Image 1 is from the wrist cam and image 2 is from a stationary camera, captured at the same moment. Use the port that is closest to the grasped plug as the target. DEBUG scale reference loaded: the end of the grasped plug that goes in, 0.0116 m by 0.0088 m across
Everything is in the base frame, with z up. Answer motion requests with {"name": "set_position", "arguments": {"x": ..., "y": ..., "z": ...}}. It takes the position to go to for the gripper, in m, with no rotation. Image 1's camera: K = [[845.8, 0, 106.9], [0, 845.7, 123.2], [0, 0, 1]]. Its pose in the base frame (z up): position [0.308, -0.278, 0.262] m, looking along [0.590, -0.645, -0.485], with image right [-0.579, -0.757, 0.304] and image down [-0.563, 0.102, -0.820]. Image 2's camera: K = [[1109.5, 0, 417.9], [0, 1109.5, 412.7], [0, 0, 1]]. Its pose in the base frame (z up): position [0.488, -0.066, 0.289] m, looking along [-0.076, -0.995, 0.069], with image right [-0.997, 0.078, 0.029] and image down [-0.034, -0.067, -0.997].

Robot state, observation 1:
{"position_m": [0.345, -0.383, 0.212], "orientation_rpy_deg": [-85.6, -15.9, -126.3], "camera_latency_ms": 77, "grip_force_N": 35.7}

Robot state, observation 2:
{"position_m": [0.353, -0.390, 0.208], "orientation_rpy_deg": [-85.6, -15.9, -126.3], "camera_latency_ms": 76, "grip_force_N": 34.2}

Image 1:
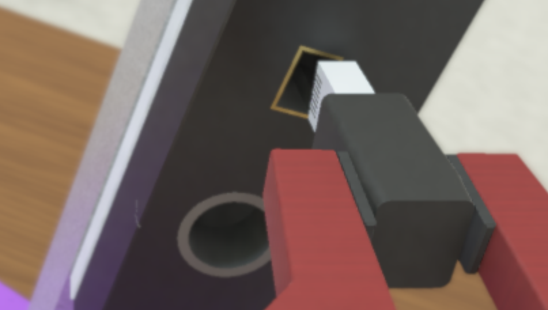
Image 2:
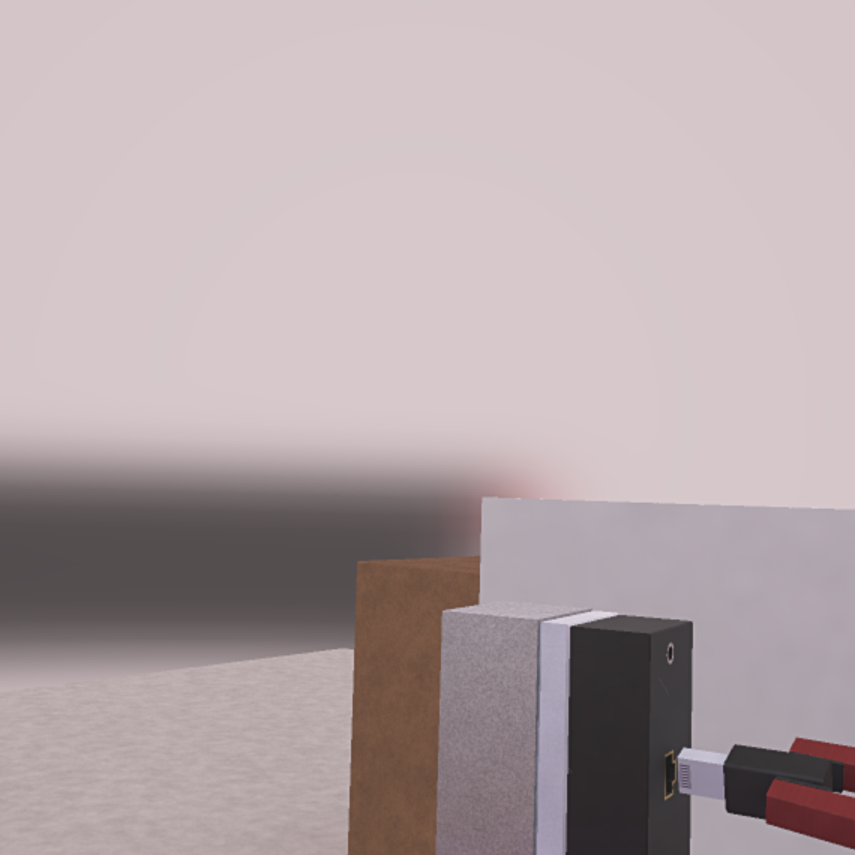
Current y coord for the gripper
-0.390 m
